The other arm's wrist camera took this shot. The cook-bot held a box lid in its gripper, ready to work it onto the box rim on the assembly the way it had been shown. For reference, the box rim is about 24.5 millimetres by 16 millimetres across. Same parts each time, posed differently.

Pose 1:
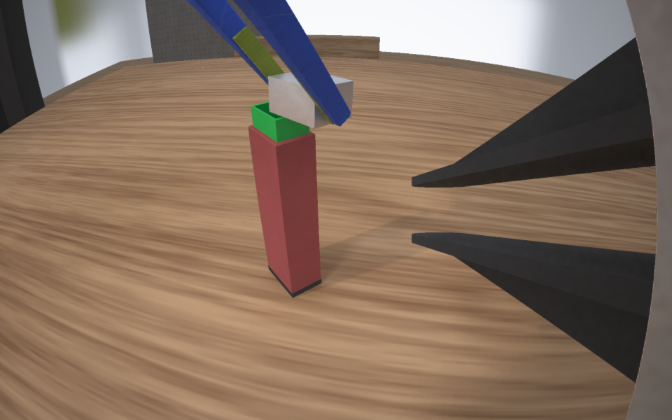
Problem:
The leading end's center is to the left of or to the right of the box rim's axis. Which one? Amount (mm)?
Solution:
12.9 mm right

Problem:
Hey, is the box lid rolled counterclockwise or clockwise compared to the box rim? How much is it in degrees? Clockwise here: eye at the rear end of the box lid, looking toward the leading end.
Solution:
8.4° counterclockwise

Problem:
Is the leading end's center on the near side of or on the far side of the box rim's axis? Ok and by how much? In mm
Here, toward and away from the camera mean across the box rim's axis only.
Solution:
12.7 mm to the near side
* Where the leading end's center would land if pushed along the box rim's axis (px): x=309, y=116
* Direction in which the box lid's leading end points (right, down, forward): [-0.03, 0.84, 0.55]

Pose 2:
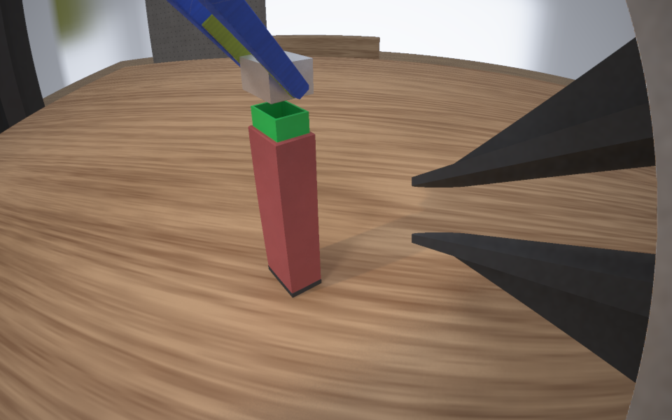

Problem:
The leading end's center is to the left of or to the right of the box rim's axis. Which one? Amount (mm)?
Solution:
0.4 mm left

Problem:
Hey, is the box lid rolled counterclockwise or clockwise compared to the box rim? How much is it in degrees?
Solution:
0.0°

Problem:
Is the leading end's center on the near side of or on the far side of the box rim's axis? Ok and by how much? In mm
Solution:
0.1 mm to the far side
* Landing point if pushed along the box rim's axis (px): x=277, y=108
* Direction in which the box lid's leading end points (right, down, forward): [0.00, 0.81, 0.58]

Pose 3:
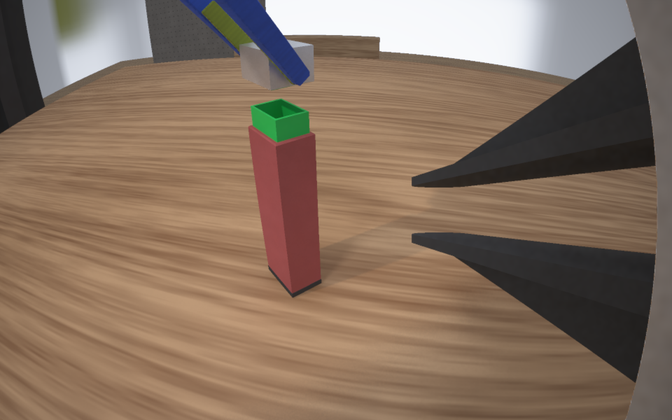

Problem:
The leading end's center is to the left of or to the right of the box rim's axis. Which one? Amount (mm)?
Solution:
0.0 mm

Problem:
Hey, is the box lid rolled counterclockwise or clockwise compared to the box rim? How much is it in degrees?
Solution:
0.0°

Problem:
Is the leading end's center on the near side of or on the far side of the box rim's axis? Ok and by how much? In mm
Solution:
0.0 mm
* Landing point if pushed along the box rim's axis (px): x=278, y=108
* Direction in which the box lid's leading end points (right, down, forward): [0.00, 0.81, 0.58]

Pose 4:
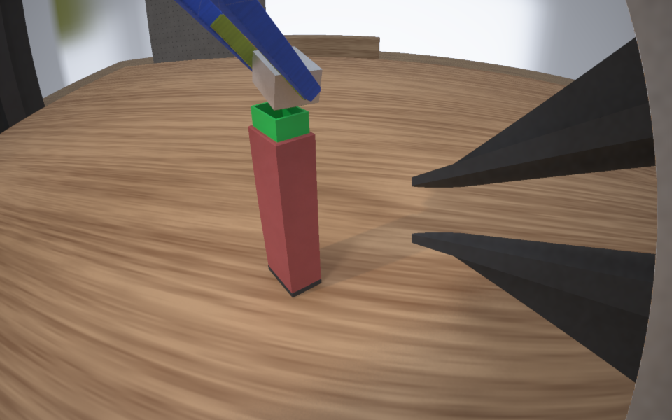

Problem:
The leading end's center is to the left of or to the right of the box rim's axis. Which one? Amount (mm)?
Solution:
2.9 mm right

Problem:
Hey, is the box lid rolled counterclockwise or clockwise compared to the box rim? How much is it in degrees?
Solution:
7.2° clockwise

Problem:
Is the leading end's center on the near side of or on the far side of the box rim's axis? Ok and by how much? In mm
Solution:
1.3 mm to the far side
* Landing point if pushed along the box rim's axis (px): x=285, y=106
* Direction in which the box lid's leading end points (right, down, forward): [-0.12, 0.70, 0.70]

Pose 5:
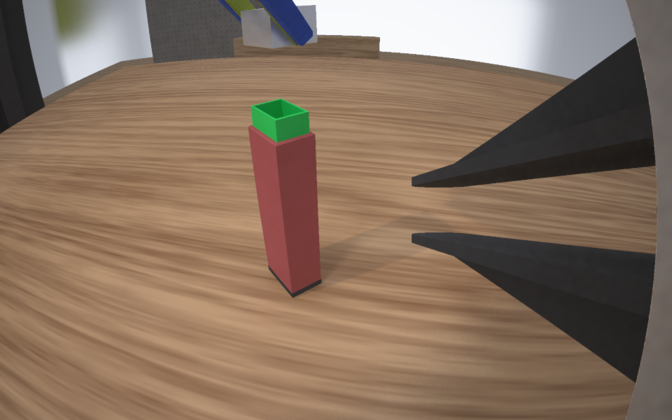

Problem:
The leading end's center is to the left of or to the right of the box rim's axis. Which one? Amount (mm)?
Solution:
1.8 mm right

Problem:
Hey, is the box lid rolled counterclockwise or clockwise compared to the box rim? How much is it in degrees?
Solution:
0.2° clockwise

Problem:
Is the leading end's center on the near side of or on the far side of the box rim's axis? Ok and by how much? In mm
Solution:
0.7 mm to the far side
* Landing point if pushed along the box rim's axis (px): x=282, y=107
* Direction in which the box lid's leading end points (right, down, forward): [0.03, 0.84, 0.55]

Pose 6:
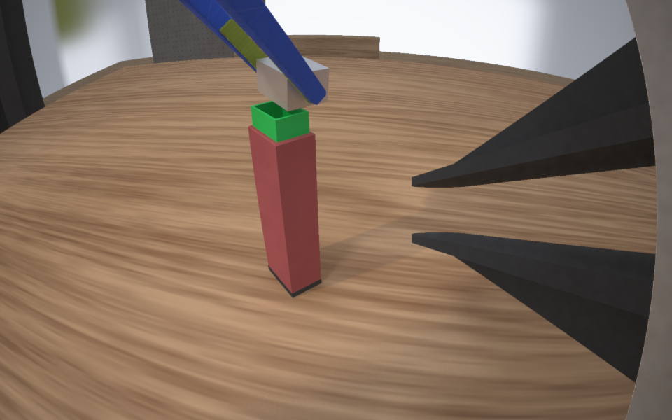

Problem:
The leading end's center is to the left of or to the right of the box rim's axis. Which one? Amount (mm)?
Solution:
5.9 mm right

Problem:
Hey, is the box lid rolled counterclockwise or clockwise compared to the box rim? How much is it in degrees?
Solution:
0.0°

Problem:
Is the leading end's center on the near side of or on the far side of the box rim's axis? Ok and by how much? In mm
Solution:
4.2 mm to the far side
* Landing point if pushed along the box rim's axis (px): x=291, y=104
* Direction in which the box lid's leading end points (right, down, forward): [-0.05, 0.76, 0.64]

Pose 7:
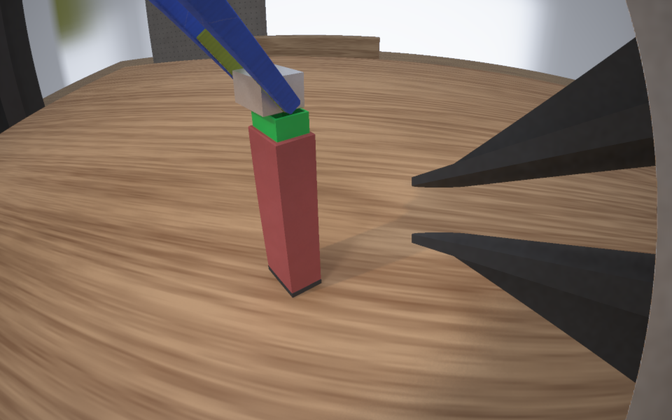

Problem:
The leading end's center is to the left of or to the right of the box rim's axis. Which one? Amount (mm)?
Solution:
4.3 mm left

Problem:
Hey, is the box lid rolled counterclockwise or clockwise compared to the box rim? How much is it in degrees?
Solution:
1.4° counterclockwise

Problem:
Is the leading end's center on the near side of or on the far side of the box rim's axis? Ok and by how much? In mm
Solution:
2.4 mm to the far side
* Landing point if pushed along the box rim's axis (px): x=268, y=107
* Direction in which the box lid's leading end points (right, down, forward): [-0.01, 0.83, 0.56]

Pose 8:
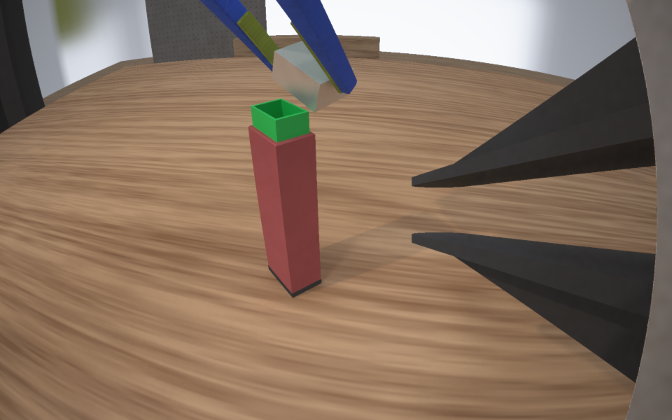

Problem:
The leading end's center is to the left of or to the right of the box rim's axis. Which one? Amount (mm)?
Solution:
13.9 mm right

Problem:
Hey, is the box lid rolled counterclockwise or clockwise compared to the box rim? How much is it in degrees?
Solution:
11.3° counterclockwise

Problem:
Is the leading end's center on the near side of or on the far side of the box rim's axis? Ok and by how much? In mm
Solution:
6.1 mm to the far side
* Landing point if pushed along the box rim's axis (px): x=309, y=102
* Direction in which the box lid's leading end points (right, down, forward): [-0.18, 0.53, 0.83]
